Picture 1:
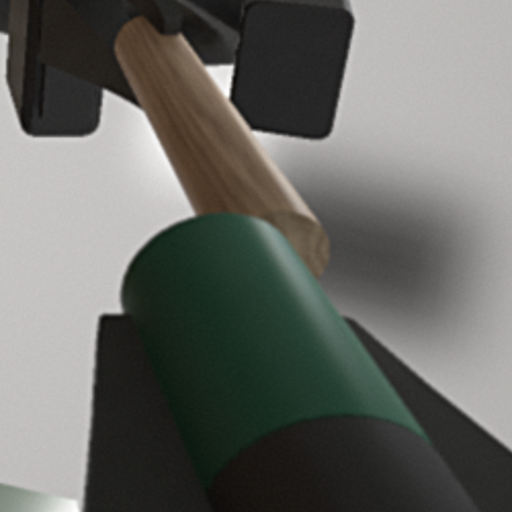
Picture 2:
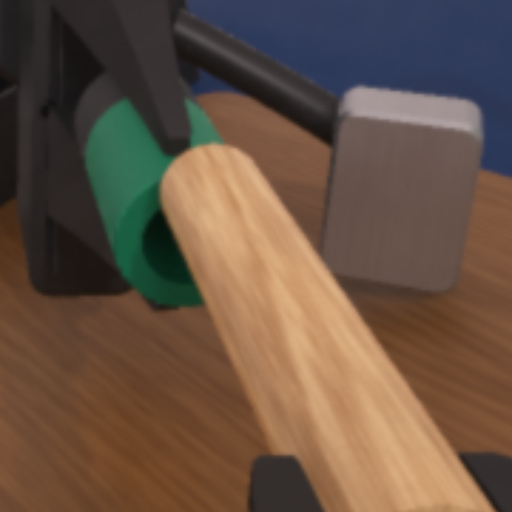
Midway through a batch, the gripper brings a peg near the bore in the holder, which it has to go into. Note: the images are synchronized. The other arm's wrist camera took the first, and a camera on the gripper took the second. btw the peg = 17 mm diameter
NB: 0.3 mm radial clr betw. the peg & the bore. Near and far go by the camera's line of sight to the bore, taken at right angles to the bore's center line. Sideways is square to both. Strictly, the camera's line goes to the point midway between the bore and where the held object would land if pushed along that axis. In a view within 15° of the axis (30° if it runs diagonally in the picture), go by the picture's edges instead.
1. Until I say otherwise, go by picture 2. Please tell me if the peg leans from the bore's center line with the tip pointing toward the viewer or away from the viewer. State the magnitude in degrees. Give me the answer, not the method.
2° away
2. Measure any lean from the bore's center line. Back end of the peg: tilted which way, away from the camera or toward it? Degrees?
Toward the camera, 2°
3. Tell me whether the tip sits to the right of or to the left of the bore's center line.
right
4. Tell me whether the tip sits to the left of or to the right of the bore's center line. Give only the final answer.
right
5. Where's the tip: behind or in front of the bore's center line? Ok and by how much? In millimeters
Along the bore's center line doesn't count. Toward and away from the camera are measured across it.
11 mm in front
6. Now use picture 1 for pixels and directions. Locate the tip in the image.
[275, 256]
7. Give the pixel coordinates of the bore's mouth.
[208, 287]
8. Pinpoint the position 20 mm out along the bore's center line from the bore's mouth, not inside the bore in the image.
[172, 216]
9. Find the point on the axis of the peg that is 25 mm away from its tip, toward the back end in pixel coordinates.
[228, 179]
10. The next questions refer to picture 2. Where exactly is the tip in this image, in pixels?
[210, 191]
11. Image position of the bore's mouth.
[191, 240]
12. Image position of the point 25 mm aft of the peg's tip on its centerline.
[247, 255]
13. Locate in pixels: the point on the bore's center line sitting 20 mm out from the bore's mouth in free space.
[217, 297]
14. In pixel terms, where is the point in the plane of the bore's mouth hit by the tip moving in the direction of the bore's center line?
[201, 174]
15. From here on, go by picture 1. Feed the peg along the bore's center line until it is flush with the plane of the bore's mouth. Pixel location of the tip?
[293, 283]
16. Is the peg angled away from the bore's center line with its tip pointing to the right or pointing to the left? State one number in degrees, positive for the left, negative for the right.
2
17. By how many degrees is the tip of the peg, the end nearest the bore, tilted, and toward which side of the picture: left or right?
2° to the left
